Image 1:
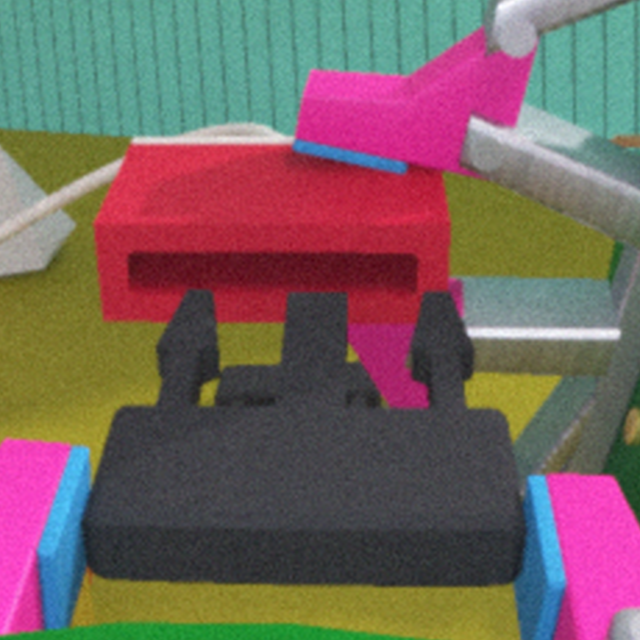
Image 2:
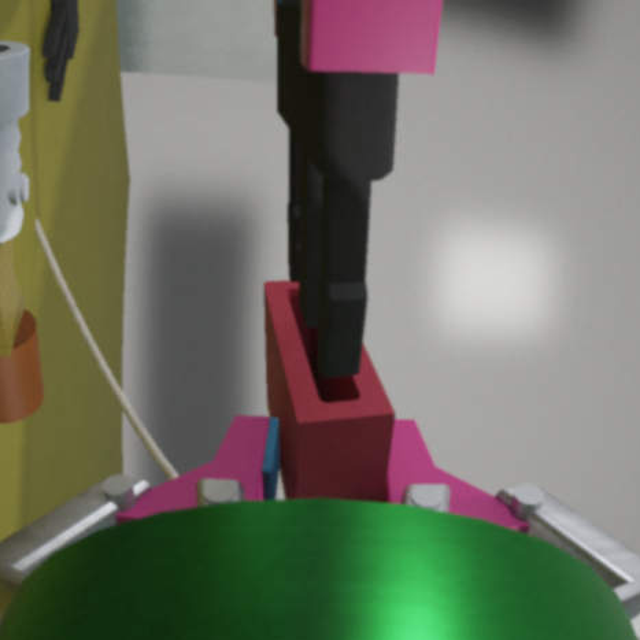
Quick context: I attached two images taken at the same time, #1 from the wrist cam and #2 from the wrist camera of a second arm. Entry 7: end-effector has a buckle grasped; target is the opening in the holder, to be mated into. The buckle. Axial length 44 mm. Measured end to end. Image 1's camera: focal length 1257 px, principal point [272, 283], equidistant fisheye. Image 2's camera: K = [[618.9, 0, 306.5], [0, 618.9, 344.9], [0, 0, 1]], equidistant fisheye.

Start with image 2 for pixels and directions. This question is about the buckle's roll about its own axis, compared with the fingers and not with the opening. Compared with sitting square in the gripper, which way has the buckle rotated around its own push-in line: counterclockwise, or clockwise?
It has rotated counterclockwise, by 4 degrees.
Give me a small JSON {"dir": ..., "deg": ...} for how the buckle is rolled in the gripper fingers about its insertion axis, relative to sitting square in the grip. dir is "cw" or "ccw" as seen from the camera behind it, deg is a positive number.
{"dir": "ccw", "deg": 4}
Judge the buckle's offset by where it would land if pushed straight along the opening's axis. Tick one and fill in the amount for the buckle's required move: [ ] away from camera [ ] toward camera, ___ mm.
Away from camera, 6 mm
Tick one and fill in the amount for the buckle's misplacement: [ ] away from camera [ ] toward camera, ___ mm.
Toward camera, 6 mm
